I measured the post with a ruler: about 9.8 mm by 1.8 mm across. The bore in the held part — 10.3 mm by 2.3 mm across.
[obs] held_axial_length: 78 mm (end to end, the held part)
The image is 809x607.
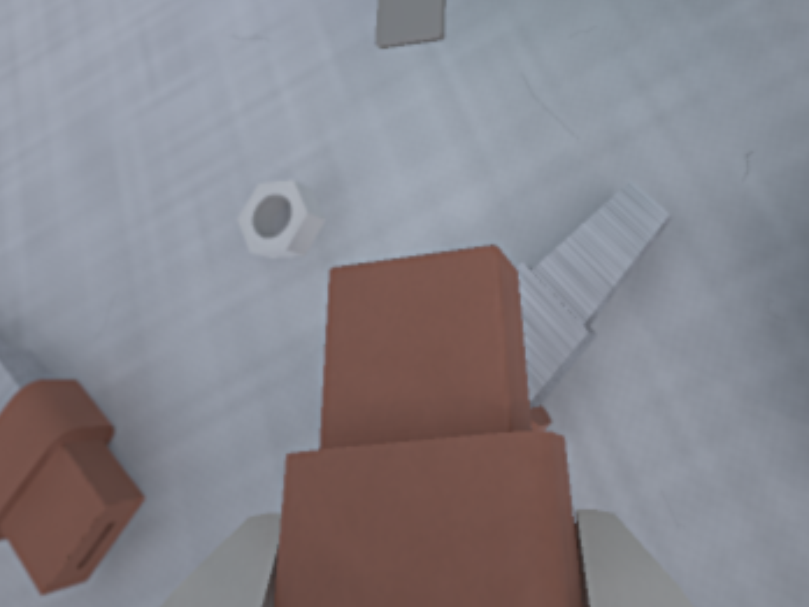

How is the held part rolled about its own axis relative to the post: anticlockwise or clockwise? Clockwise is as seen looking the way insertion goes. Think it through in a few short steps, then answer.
Across its leading end, its midline runs from (347, 279) to (509, 257)
Matched to the post, that would run from (349, 280) to (507, 256)
So it's rolled about 3° clockwise
Answer: clockwise

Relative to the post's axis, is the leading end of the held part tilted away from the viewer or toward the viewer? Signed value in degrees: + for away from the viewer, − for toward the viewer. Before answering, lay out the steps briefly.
If it were straight, the held part would be seen about 82° from end-on
It's seen about 74° from end-on
Its tail end leans 82 - 74 = 8° toward the viewer, so its leading end points away from the viewer
Answer: 8

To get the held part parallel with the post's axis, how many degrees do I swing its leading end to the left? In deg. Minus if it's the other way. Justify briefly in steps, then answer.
Leading end at (426, 268)
20 mm back along its center line: (430, 466)
If it were straight, that would be at (420, 465)
The difference has a component of 8.8 px to the right
At about 9.76 px/mm, that's 8.8 / 9.76 = 0.9 mm
Its tail end leans asin(0.9 / 20) = 3° that way, so its leading end points to the left
Answer: -3

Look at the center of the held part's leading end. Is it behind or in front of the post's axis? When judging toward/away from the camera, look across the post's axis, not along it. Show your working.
Leading end at (426, 268), post at (409, 43)
Gap along the axis ≈ 29.7 mm
Pushed straight on, it lands at (433, 40)
Its miss has a component of 4.5 px toward the viewer
Scale that way ≈ 3.31 px/mm
Offset = 4.5 / 3.31 = 1.4 mm
Answer: in front

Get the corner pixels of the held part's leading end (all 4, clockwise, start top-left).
(326, 267), (497, 242), (519, 270), (366, 290)

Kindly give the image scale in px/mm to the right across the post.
7.5

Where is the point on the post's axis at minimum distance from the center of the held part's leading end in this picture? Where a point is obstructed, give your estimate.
(399, 270)

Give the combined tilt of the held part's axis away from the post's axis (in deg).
8
